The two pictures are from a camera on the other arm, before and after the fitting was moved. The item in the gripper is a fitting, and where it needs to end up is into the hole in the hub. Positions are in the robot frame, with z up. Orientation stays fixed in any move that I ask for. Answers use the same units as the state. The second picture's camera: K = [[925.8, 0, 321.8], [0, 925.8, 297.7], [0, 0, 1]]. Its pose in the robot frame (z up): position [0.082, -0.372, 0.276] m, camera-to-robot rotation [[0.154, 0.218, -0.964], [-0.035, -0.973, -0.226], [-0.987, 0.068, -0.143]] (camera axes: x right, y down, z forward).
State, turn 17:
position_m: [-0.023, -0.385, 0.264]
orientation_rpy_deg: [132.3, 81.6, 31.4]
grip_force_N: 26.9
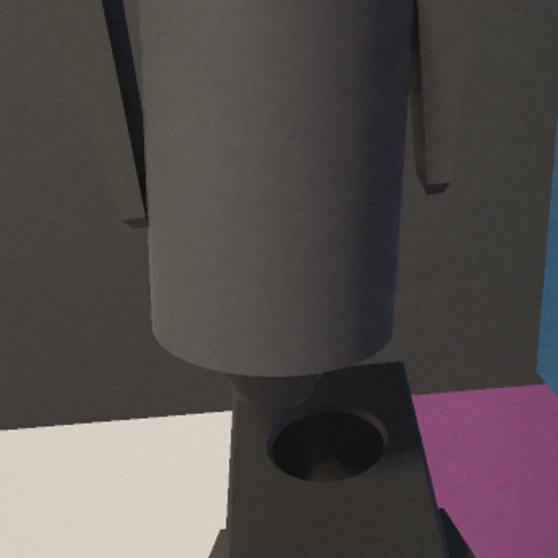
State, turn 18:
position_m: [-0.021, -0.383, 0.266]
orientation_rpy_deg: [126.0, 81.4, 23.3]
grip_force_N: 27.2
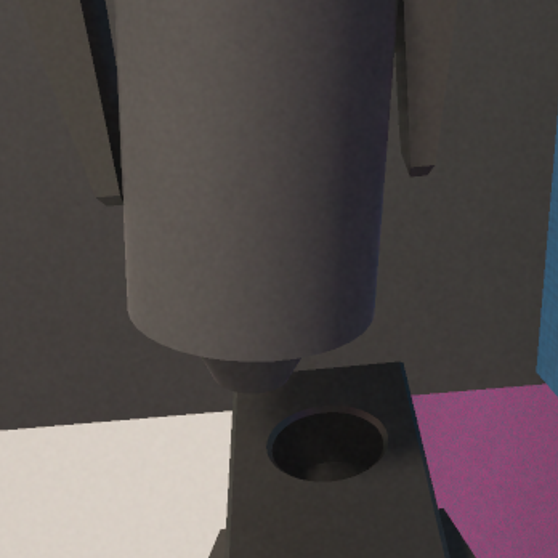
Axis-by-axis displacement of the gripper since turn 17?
[0.002, 0.002, 0.002]
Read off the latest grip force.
27.2 N
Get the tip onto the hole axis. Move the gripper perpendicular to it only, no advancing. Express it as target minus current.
[-0.002, 0.001, -0.009]
